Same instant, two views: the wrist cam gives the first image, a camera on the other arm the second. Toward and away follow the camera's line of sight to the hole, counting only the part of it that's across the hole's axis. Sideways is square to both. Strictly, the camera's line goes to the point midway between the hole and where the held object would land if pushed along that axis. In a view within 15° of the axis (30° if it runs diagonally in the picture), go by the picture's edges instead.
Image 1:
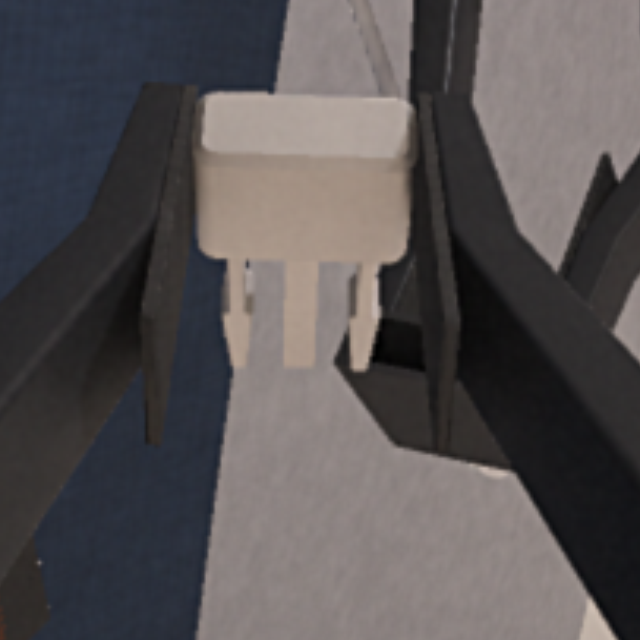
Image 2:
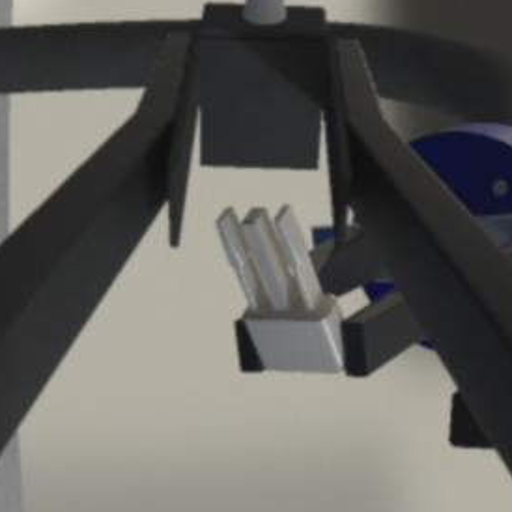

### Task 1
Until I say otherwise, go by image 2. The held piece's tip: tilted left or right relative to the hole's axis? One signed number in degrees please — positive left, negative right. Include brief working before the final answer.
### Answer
Tip at (252,213)
30 mm back along its center line: (295,324)
If it were straight, that would be at (250,316)
The difference has a component of 45.0 px right
At about 4.52 px/mm, that's 45.0 / 4.52 = 10.0 mm
Its back end leans asin(10.0 / 30) = 19° that way, so its tip points left
So: 19
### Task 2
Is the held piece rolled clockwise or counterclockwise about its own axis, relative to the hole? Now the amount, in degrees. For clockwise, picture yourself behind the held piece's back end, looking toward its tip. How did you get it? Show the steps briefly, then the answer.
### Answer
Across its tip, its midline runs from (220,214) to (285,212)
Matched to the hole, that would run from (216,222) to (288,204)
So it's rolled about 22° counterclockwise
So: counterclockwise, 22 degrees
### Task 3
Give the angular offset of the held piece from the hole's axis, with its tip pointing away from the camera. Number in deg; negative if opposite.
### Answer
8
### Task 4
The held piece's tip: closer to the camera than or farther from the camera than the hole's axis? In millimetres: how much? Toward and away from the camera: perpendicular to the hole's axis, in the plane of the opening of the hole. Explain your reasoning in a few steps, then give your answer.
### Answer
Image 2: tip at (252,213), hole at (259,153)
Image 1: tip at (299,346), hole at (413,346)
Let g be the gap along the axis, d the offset away from image 2's camera, and s the offset to the right in image 2
s ≈ -1.1 mm
In image 2 it looks 12.5 mm out along the axis: 0.82 g - 0.57 d = 12.5
In image 1 it looks -11.2 mm across the axis (right is positive): -0.75 d + 0.66 s = -11.2
Solving: g = 25.0 mm, d = 14.0 mm
So: farther, 14.0 mm
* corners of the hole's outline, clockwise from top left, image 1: (362,313), (484,336), (467,381), (344,356)
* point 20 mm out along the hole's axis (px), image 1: (365,269)
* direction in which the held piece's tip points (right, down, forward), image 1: [-0.09, 0.68, 0.73]
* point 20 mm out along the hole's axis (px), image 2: (257,239)
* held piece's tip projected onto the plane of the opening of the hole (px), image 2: (254,111)
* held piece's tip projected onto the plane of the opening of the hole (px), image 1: (368,438)
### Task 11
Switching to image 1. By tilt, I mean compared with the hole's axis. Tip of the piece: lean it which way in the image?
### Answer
Right
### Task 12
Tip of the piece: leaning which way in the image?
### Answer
Left
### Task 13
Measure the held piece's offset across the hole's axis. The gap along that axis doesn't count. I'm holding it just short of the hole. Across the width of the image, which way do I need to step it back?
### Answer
To the right.
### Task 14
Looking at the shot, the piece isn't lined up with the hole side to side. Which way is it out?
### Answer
Left
